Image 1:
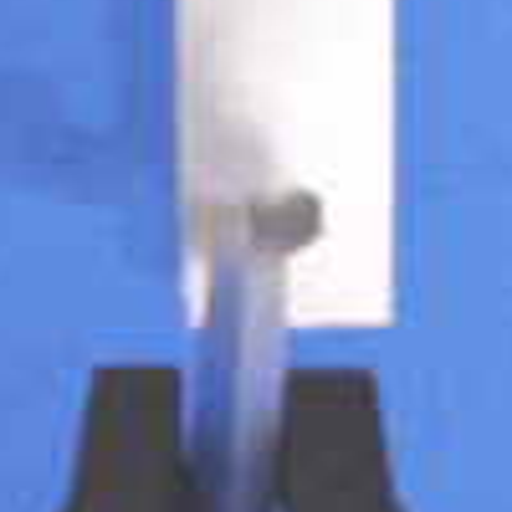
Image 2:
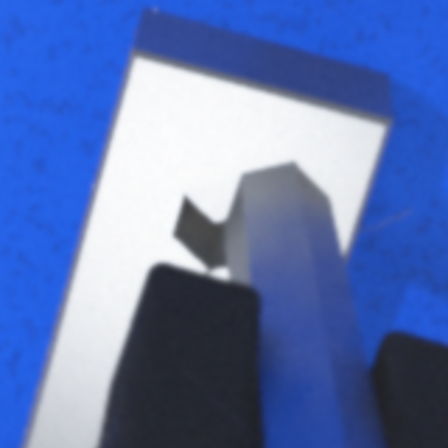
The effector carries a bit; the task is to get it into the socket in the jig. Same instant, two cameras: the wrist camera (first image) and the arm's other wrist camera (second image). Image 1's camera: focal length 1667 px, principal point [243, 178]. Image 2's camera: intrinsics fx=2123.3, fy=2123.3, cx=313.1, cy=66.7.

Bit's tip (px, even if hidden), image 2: [277, 207]
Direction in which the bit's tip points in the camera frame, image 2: [-0.06, -0.25, 0.97]
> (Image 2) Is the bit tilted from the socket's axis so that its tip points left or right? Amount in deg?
Left, 3°
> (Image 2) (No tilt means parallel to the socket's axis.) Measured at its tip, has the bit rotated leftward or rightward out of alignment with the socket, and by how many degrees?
Leftward, 3°
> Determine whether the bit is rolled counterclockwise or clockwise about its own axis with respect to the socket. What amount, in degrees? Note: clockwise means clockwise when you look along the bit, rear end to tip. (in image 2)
Clockwise, 2°
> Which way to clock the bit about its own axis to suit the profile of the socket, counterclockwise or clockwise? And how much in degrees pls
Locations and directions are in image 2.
Counterclockwise, 2°
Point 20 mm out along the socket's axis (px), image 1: [290, 288]
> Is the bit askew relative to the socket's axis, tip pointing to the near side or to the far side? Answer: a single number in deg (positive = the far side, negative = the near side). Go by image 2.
5
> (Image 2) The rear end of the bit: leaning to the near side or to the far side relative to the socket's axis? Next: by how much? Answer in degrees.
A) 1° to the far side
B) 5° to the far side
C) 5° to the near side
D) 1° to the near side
C
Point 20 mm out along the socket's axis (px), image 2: [213, 323]
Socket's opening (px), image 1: [285, 218]
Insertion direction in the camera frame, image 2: [0.00, -0.33, 0.94]
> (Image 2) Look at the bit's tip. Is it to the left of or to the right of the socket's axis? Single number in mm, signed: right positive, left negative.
4.7
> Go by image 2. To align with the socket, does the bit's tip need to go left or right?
Left
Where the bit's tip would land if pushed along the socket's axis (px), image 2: [277, 201]
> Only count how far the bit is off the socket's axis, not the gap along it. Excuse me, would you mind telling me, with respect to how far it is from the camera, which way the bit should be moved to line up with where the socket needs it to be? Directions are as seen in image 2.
Farther from the camera
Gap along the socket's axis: 1.5 mm
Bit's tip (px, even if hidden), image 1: [250, 253]
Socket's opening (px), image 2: [223, 224]
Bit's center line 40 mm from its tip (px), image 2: [302, 388]
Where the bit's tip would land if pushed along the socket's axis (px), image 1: [250, 248]
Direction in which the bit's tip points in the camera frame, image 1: [0.04, -0.42, 0.91]
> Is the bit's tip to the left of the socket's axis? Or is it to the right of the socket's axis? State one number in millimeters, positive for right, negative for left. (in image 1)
-4.1
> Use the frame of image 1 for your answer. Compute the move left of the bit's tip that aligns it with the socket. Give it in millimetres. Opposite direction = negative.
-4.1
